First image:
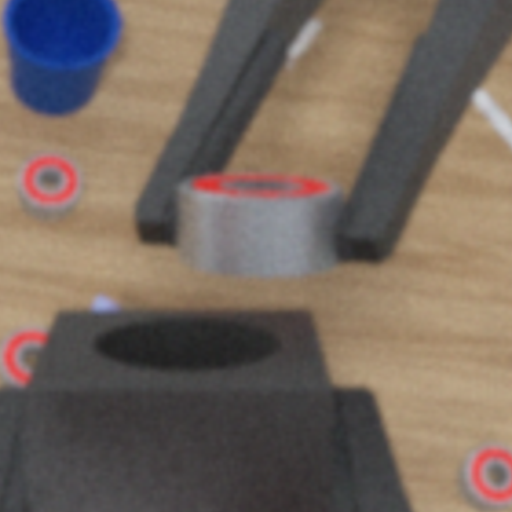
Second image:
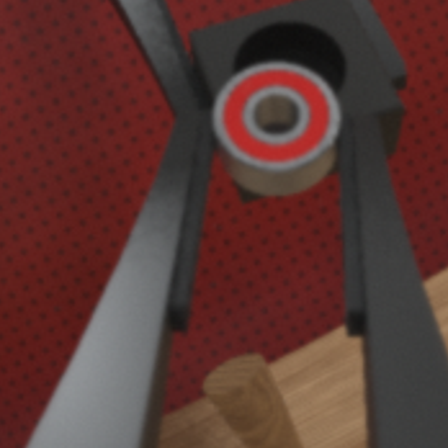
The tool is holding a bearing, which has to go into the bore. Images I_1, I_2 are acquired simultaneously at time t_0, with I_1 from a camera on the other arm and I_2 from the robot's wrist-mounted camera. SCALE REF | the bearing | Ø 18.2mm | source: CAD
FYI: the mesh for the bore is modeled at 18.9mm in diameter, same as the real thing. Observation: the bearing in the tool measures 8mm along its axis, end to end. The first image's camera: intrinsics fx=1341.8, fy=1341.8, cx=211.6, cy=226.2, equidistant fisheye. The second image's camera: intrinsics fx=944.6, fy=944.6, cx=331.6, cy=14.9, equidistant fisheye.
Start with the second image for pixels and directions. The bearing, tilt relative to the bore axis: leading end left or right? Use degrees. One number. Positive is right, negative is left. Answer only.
0
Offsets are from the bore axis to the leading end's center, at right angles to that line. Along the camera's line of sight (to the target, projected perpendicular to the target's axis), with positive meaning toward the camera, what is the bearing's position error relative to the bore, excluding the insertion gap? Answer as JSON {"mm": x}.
{"mm": 17.1}
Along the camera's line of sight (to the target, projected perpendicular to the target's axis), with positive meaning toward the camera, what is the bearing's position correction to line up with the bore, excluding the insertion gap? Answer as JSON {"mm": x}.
{"mm": -17.1}
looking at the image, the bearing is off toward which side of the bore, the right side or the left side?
the left side
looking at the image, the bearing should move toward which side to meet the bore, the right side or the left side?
the right side
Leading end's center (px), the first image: [259, 259]
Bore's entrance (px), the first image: [186, 343]
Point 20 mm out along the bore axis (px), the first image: [186, 146]
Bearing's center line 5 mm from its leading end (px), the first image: [260, 214]
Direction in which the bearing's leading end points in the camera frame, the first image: [-0.01, 0.98, 0.18]
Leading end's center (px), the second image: [277, 141]
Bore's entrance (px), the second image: [289, 66]
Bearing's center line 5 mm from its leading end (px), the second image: [276, 125]
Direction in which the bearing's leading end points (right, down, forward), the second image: [-0.03, 0.58, 0.81]
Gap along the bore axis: 5.2 mm
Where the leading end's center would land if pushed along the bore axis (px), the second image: [277, 157]
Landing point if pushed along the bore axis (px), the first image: [259, 304]
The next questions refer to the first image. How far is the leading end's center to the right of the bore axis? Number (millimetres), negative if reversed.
7.6
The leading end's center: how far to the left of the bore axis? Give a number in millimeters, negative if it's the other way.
-7.6
